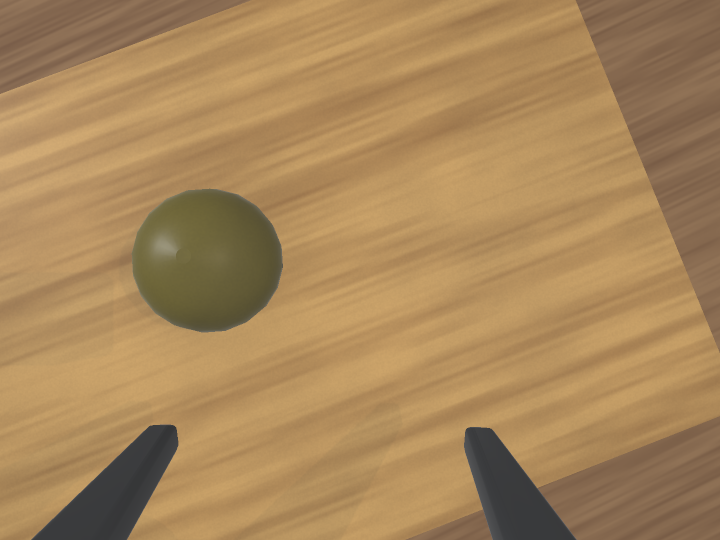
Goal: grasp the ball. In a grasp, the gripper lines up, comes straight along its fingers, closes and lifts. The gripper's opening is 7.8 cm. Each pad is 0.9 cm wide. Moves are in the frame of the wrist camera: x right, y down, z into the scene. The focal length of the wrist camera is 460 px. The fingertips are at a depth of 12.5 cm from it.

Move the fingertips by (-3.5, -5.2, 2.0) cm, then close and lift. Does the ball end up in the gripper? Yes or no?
Yes
